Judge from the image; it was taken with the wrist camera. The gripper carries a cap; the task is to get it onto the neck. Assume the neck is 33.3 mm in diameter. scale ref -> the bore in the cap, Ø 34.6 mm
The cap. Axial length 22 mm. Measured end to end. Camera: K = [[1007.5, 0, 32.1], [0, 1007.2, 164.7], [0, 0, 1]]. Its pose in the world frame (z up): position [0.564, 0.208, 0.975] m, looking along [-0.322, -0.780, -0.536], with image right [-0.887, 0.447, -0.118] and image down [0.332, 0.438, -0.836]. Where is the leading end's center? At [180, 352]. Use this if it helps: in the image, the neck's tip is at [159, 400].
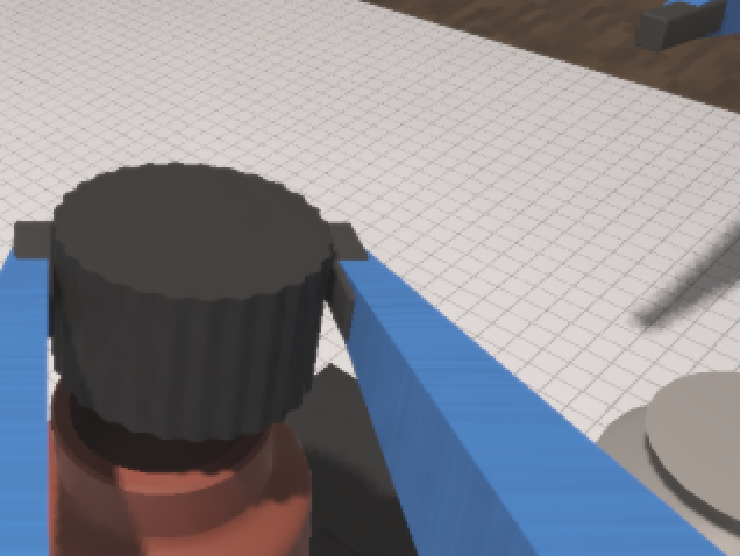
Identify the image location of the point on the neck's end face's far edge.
[156, 328]

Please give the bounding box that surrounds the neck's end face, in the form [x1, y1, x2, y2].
[54, 328, 269, 486]

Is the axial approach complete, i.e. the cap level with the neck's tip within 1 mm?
no

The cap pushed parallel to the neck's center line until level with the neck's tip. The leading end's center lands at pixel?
[182, 387]

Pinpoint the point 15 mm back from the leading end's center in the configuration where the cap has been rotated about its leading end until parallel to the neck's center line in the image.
[176, 273]

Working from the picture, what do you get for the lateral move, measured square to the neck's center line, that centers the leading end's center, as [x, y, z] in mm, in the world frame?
[4.2, 0.3, 0.0]

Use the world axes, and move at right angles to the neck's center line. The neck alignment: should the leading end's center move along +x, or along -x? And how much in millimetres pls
4.2 mm +x

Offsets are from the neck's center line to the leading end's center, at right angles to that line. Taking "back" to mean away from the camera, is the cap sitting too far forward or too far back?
too far back

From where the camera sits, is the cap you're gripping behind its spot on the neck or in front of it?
Behind

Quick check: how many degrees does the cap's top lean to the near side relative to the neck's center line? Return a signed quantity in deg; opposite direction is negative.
-7

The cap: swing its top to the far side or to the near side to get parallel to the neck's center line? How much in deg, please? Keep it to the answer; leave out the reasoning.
7 deg to the near side

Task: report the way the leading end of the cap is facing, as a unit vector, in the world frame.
[0.15, 0.05, -0.99]

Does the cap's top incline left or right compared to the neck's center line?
right

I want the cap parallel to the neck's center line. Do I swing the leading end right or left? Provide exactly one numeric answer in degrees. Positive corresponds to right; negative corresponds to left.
6

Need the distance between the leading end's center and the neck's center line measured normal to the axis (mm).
4.3
